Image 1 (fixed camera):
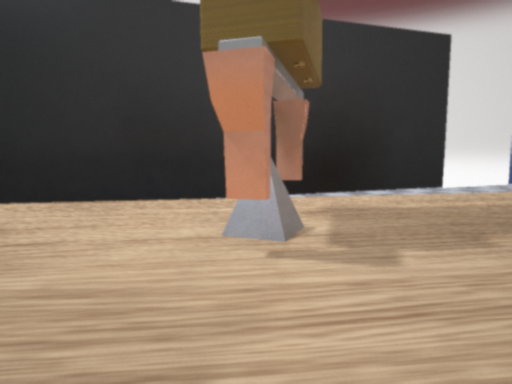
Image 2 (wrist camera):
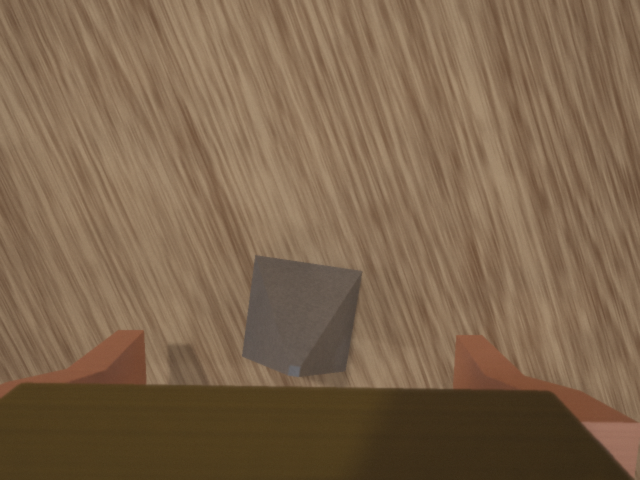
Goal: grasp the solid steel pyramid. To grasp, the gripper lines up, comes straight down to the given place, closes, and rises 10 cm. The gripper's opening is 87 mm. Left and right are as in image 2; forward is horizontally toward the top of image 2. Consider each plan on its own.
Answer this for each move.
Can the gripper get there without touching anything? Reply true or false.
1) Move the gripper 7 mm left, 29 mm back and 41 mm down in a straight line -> false
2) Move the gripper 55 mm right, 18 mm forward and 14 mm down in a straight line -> false
